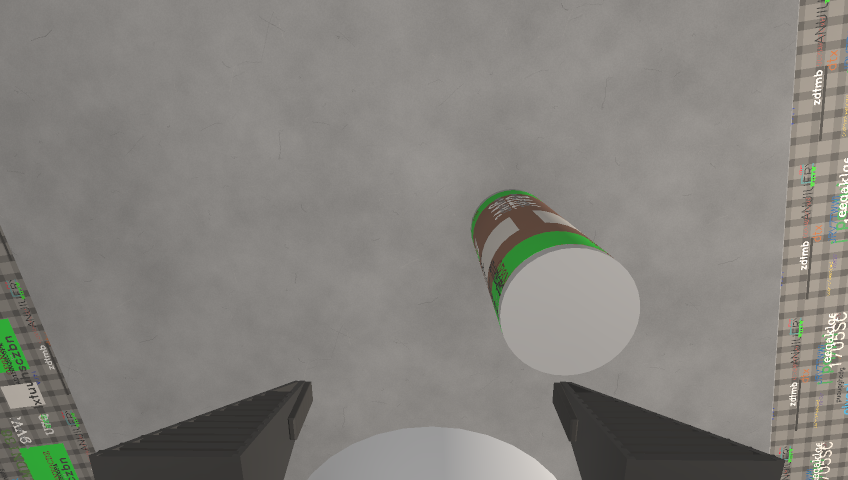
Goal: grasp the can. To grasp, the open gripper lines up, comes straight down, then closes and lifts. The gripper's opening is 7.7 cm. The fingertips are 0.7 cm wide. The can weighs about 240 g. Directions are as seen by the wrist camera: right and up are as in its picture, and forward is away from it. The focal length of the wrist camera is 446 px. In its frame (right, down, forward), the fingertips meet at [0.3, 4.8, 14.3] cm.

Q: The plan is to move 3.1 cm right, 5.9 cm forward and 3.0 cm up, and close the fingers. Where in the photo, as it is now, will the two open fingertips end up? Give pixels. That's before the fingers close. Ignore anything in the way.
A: [412, 280] and [583, 280]

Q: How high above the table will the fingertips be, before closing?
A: 10.1 cm

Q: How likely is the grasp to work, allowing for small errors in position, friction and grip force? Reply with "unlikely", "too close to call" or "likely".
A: unlikely

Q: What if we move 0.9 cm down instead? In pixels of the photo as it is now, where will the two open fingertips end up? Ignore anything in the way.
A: [312, 419] and [552, 420]

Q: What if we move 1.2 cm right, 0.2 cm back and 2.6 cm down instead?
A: [350, 476] and [594, 478]

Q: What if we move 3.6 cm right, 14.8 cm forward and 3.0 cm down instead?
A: [424, 359] and [542, 360]

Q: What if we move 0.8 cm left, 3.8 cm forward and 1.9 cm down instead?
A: [317, 406] and [506, 407]
